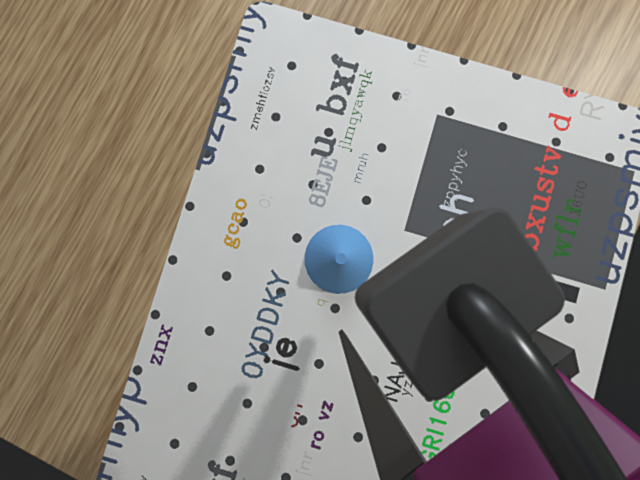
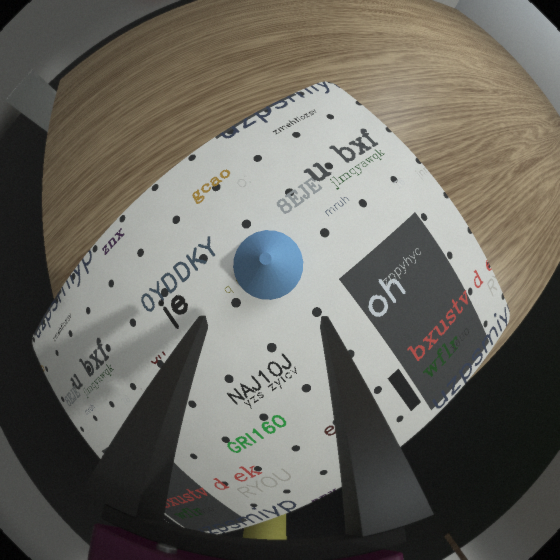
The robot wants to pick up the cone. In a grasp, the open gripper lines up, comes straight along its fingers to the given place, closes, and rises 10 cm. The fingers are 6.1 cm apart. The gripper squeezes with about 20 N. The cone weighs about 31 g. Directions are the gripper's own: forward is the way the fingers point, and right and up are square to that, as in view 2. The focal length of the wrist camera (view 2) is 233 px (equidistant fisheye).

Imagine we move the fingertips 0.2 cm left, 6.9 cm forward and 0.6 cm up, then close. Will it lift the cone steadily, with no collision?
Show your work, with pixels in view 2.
Open fingertips: (226, 256) and (306, 255)
Their height above the table: 2.2 cm
Way in: clear.
The fingers overlap it by 1.2 cm from their tips.
They meet a corner or a slope.
That's too steep for friction to hold.
Answer: No.

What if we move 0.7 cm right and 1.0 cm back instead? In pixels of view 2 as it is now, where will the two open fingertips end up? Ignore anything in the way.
(214, 334) and (336, 334)

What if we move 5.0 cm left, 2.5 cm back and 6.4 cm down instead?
(155, 406) and (237, 417)

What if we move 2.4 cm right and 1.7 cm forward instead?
(254, 302) and (356, 301)

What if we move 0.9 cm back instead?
(202, 331) and (322, 332)
